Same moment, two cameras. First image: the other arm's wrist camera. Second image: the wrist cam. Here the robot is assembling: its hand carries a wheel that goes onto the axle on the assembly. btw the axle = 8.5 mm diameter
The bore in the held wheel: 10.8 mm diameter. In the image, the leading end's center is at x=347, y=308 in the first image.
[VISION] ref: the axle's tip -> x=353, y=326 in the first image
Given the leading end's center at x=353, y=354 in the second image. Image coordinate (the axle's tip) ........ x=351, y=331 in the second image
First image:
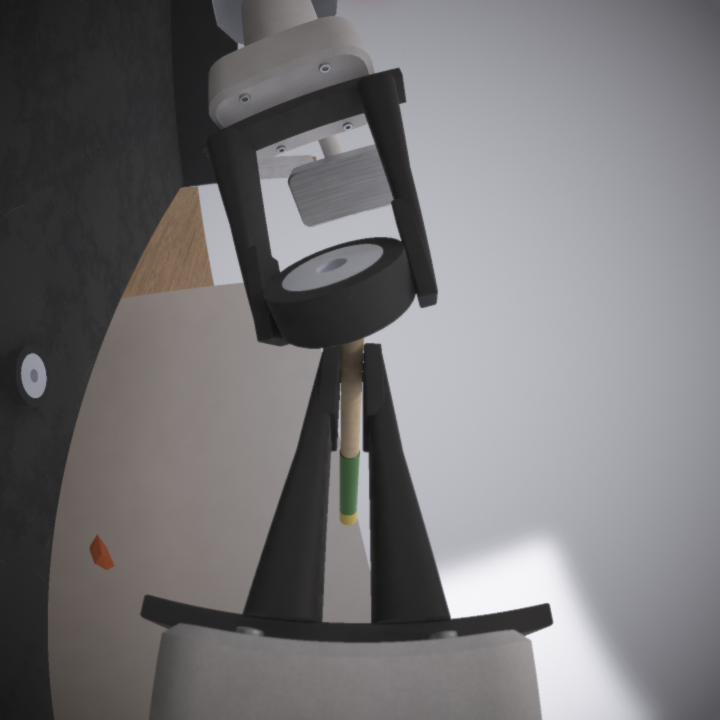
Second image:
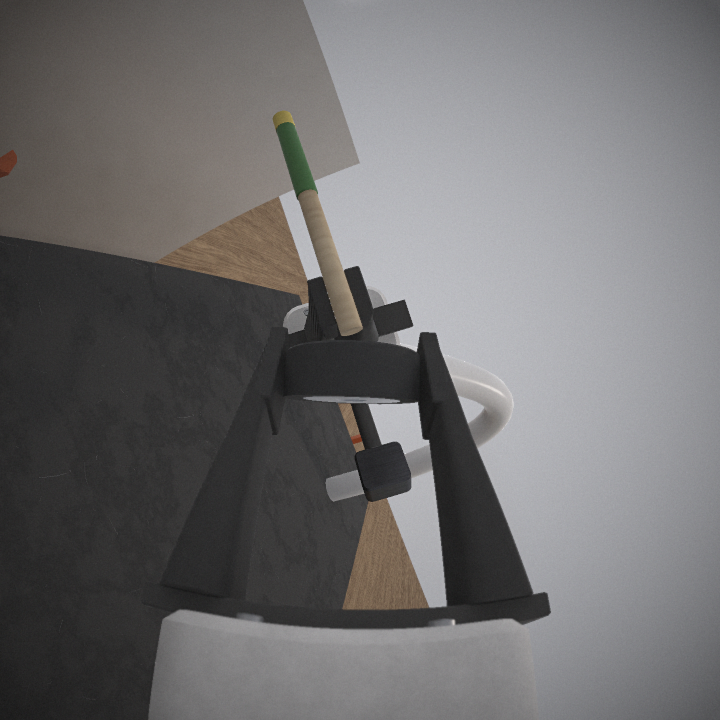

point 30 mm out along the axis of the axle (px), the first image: x=355, y=245
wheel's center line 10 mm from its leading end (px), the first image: x=338, y=283
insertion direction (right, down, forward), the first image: [-0.04, 0.84, 0.54]
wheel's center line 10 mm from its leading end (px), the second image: x=352, y=381
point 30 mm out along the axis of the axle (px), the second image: x=377, y=410
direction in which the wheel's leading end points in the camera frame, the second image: [0.03, -0.99, 0.17]
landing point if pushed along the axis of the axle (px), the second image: x=346, y=334
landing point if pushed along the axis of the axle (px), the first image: x=347, y=329
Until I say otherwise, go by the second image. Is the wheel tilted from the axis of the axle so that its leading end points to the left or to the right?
right
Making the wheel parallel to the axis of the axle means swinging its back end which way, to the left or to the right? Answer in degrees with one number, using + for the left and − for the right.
-19
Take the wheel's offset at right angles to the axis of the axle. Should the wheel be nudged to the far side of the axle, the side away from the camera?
No
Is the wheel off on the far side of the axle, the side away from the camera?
Yes
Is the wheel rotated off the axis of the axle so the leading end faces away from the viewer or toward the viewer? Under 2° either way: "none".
none
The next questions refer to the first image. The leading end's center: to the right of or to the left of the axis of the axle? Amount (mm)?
2.1 mm left
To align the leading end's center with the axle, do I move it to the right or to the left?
right
